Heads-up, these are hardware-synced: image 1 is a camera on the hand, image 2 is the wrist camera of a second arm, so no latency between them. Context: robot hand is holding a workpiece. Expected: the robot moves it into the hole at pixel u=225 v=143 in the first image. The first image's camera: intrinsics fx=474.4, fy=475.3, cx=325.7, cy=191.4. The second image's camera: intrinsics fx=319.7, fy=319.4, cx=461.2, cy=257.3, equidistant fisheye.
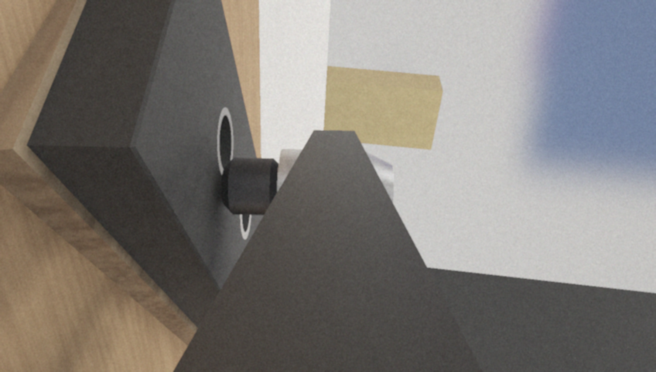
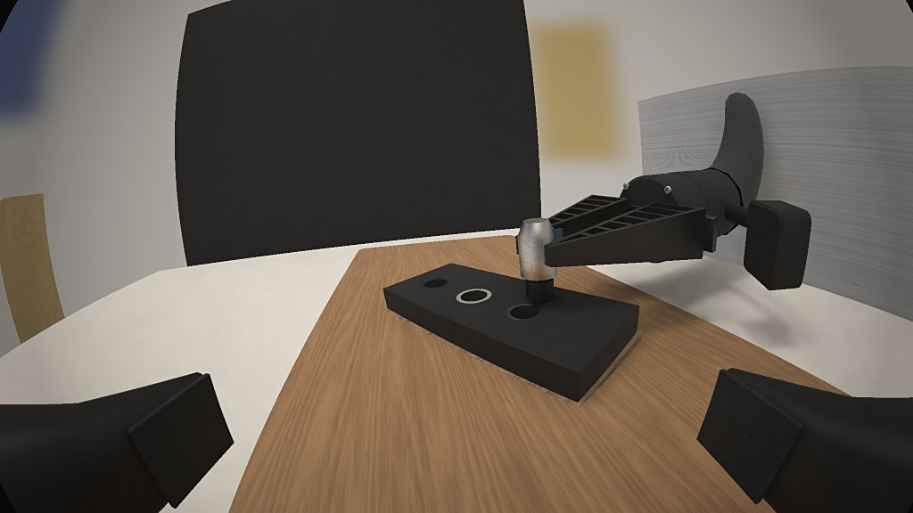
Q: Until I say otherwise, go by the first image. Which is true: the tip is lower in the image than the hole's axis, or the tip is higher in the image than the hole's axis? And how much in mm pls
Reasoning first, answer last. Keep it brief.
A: Tip at (225, 185), hole at (225, 143)
Gap along the axis ≈ 1.8 mm
Pushed straight in, it lands at (218, 185)
Its miss has a component of 42.7 px down in the image
Scale that way ≈ 3.91 px/mm
Offset = 42.7 / 3.91 = 10.9 mm
Answer: Lower, 10.9 mm
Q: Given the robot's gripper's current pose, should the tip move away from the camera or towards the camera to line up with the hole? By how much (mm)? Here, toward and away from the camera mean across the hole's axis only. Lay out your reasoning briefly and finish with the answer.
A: The first image: tip at (225, 185), hole at (225, 143)
The second image: tip at (540, 299), hole at (524, 311)
Let g be the gap along the axis, d the offset away from the first image's camera, and s the offset downward in the first image
s ≈ 10.9 mm
In the first image it looks 0.0 mm out along the axis: 0.98 g + 0.22 d - 0.01 s = 0.0
In the second image it looks 8.5 mm across the axis (right is positive): -0.99 d + 0.13 s = 8.5
Solving: g = 1.7 mm, d = -7.2 mm
Answer: Away, 7.2 mm
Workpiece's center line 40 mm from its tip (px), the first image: (386, 189)
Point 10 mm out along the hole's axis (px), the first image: (263, 143)
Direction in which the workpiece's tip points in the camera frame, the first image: [-1.00, -0.02, 0.01]
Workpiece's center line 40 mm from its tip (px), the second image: (535, 222)
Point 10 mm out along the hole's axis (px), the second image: (523, 293)
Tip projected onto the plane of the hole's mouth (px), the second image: (540, 302)
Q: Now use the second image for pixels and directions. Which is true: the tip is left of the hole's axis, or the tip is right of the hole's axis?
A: Right
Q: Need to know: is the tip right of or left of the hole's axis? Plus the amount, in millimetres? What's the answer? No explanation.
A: Right, 8.2 mm
